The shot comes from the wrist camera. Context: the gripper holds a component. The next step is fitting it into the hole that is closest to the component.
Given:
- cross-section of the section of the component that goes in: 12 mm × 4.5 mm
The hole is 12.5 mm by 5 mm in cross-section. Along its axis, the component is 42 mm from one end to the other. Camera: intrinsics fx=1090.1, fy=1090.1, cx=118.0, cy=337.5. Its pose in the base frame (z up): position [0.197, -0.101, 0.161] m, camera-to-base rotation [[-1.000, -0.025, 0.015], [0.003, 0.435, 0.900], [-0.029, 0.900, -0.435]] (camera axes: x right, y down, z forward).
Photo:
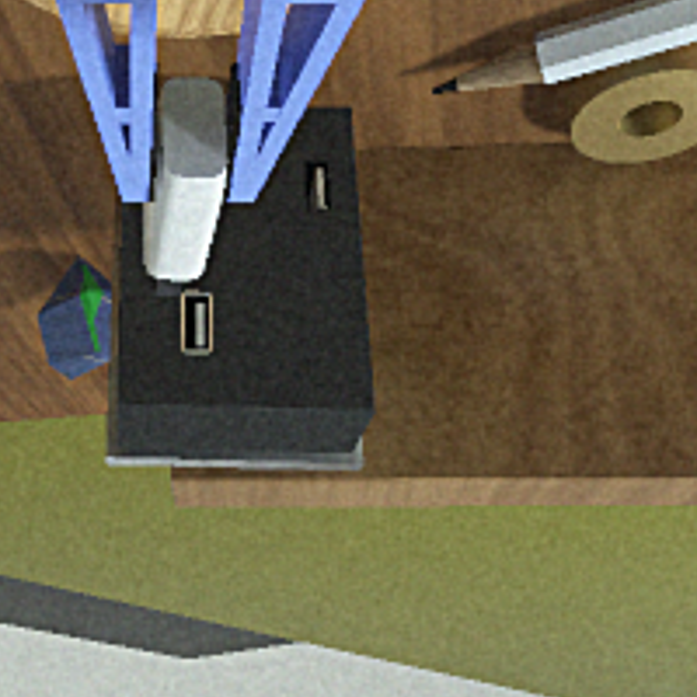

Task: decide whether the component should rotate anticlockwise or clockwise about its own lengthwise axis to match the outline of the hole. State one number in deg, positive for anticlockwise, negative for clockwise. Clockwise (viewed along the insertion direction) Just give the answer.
-2
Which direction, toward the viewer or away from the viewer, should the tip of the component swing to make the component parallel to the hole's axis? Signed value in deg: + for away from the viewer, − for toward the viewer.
0
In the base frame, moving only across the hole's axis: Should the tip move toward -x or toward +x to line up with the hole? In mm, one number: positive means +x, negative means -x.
-6.9
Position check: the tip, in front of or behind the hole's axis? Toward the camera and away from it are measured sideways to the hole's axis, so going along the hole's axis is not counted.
in front
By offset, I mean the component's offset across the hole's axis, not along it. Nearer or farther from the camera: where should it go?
farther
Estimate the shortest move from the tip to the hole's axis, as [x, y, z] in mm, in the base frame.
[-6.9, 0.0, -2.0]
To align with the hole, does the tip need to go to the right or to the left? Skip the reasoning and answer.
right
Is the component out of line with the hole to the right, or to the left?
left
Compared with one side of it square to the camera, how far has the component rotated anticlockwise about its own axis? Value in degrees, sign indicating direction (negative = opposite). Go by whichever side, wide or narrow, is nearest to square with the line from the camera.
11
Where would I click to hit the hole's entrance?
[196, 322]
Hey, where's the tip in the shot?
[166, 267]
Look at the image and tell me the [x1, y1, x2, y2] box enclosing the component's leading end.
[153, 237, 180, 297]
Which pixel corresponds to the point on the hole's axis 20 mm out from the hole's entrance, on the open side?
[203, 273]
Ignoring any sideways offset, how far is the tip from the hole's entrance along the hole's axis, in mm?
25.5 mm
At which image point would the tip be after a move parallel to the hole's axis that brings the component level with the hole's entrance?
[162, 330]
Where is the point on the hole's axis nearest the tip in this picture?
[205, 258]
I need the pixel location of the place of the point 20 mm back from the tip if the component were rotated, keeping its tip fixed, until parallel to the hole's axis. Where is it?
[171, 205]
